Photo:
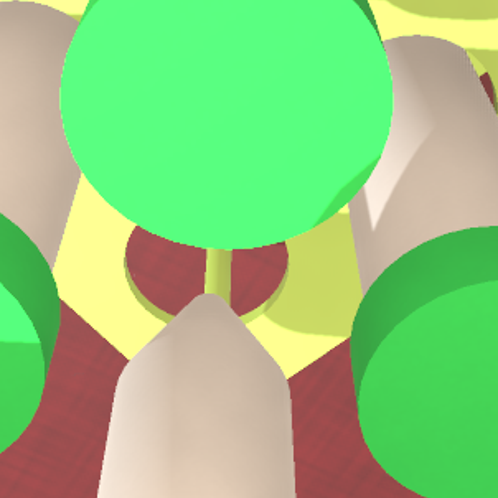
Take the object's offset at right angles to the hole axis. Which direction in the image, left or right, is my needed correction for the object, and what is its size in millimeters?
Left, 0.7 mm
